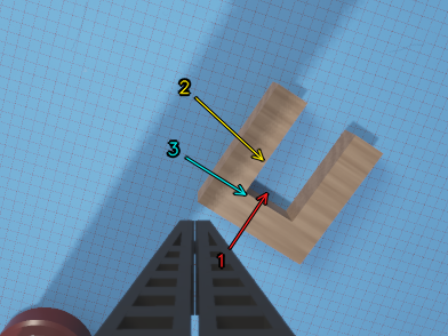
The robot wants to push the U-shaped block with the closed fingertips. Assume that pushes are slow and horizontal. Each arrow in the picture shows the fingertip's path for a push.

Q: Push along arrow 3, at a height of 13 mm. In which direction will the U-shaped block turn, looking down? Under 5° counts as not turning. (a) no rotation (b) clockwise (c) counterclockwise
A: c
